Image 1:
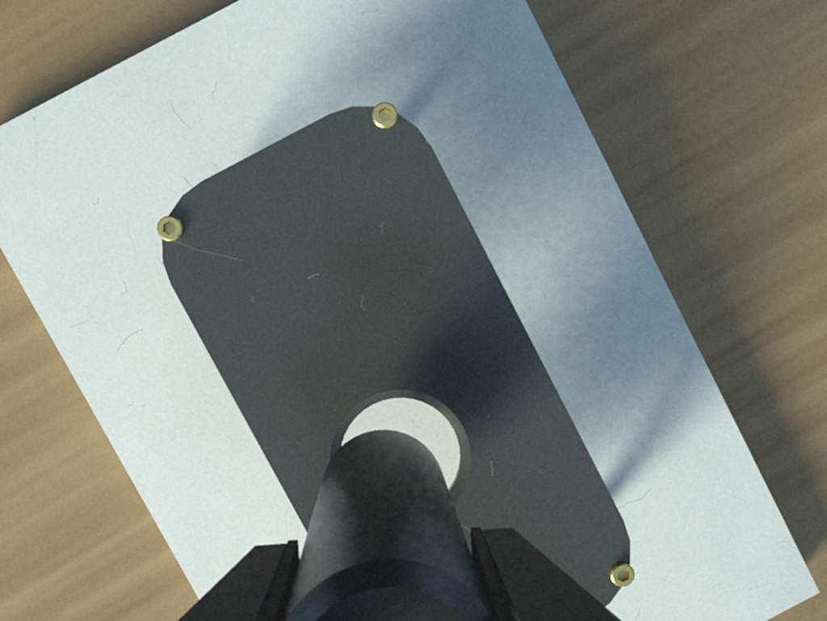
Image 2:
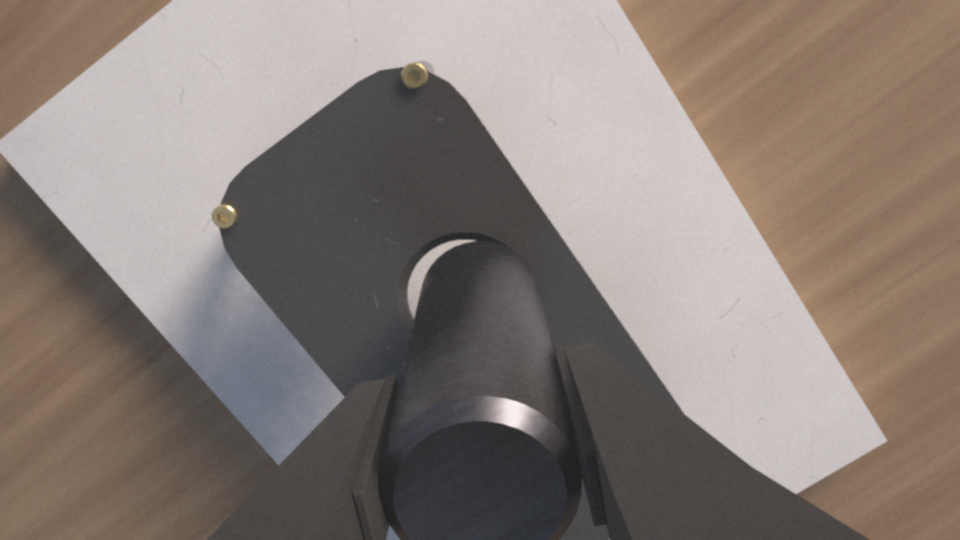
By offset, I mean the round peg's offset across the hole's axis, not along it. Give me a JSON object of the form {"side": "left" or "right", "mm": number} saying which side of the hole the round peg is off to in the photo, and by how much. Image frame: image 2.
{"side": "right", "mm": 3.1}
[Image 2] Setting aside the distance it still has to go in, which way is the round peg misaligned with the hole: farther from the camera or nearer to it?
Nearer
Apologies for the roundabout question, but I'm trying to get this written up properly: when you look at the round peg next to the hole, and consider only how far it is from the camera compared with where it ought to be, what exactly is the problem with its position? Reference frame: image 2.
It's too close to the camera
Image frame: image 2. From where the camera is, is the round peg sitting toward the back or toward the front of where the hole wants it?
front
